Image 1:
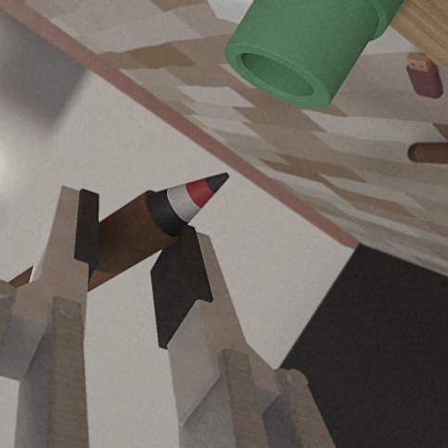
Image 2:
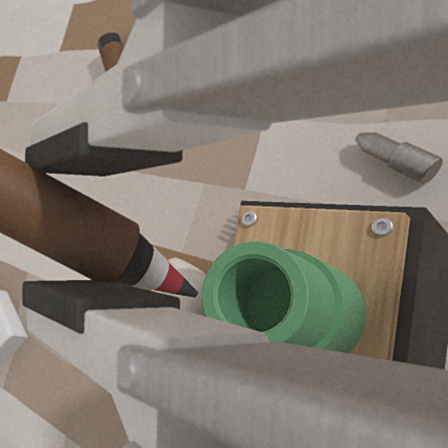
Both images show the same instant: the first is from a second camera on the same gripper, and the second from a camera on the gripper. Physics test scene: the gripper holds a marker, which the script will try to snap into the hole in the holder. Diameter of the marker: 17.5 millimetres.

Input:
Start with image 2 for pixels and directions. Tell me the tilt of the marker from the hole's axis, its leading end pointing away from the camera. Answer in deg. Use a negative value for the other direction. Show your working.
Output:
If it were straight, the marker would be seen about 30° from end-on
It's seen about 63° from end-on
Its back end leans 63 - 30 = 33° further from the camera, so its leading end points nearer to the camera
Answer: -33
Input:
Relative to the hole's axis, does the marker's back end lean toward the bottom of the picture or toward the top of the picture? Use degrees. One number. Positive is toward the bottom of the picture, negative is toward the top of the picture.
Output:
-12
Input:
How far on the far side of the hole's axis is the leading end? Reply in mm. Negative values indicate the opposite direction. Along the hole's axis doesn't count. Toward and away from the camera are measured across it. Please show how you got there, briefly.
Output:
Image 2: leading end at x=195, y=294, hole at x=251, y=294
Image 1: leading end at x=227, y=174, hole at x=274, y=78
Let g be the gap along the axis, d the offset away from image 2's camera, and s the offset downward in image 2
s ≈ 4.0 mm
In image 2 it looks 12.5 mm out along the axis: 0.41 g + 0.91 d - 0.03 s = 12.5
In image 1 it looks 27.6 mm out along the axis: 0.95 g + 0.27 d + 0.15 s = 27.6
Solving: g = 28.1 mm, d = 1.2 mm
Answer: 1.2
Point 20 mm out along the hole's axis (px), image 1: x=234, y=142
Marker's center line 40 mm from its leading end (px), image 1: x=119, y=241
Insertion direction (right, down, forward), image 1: [0.52, -0.85, -0.07]
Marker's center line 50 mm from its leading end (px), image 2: x=21, y=202
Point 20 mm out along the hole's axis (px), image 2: x=218, y=284
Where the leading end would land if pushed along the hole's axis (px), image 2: x=244, y=307
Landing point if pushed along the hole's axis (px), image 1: x=282, y=86
